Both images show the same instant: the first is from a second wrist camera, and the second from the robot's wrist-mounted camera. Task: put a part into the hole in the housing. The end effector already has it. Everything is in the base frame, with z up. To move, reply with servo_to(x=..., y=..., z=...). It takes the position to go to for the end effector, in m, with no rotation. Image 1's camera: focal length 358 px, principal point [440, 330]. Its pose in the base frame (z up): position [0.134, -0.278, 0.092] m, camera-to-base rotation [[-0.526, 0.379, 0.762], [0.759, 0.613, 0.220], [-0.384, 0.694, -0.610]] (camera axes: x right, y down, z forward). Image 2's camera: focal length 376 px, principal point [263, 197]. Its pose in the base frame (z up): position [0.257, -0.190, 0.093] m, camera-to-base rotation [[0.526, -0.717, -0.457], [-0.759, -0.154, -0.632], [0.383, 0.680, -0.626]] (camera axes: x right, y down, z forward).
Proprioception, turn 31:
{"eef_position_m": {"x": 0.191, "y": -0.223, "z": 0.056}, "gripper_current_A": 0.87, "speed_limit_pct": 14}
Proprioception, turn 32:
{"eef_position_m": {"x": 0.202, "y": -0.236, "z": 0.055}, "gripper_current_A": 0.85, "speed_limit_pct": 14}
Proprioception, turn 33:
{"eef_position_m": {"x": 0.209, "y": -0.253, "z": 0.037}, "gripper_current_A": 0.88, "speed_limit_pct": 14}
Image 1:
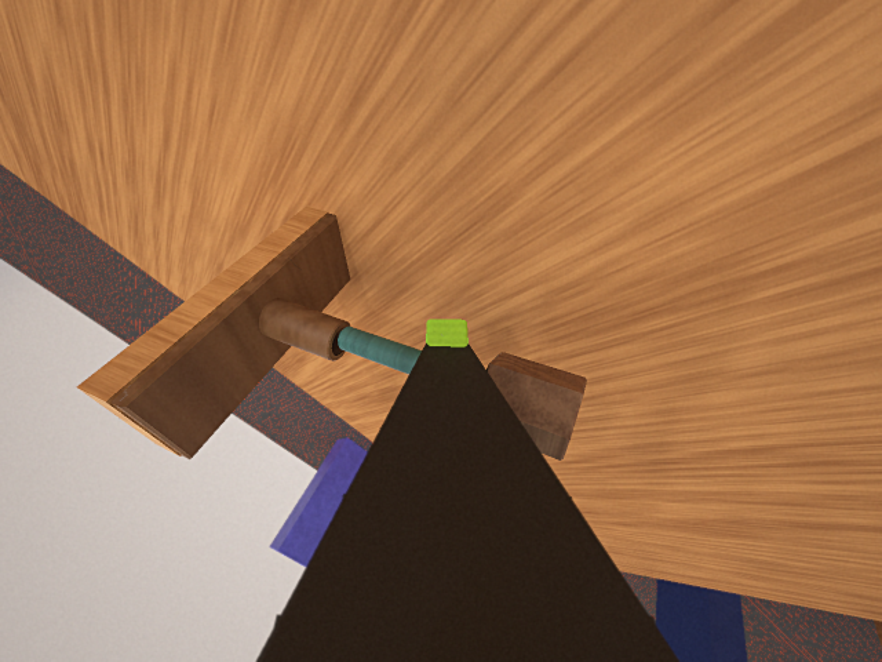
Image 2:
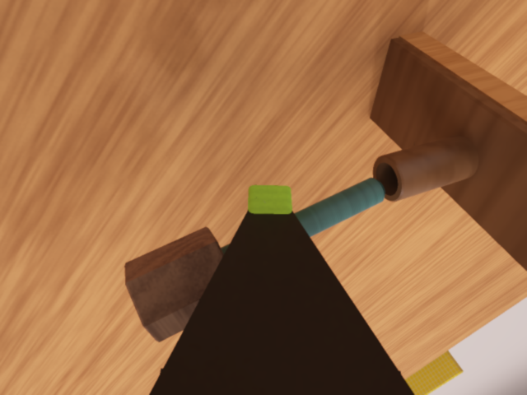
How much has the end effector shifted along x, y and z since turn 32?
{"x": 0.007, "y": -0.017, "z": -0.018}
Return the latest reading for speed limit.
14%
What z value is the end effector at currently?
0.037 m
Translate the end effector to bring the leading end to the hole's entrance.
servo_to(x=0.212, y=-0.253, z=0.037)
